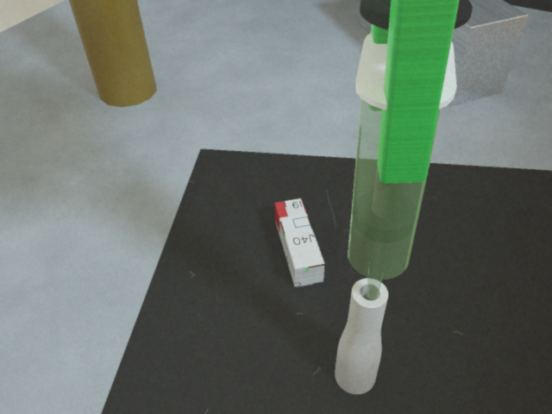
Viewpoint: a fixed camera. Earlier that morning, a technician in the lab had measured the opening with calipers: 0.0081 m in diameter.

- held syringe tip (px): (372, 294)
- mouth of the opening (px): (370, 292)
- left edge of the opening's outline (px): (360, 290)
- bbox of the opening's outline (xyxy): [359, 284, 380, 300]
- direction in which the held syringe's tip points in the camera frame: [0.04, 0.73, 0.68]
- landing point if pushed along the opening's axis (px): (371, 297)

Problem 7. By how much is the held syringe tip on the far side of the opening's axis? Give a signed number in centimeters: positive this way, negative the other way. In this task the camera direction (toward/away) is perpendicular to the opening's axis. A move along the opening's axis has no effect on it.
-0.24

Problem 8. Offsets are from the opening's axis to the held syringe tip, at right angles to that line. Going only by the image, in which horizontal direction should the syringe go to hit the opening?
Leftward

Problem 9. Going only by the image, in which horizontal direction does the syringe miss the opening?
Rightward

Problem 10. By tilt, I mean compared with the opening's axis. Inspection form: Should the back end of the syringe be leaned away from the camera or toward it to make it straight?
The back end should be leaned 2° toward the camera.

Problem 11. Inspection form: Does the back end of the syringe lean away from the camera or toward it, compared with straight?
The back end leans 2° away from the camera.

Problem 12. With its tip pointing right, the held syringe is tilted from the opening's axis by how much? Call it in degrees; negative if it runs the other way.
+1
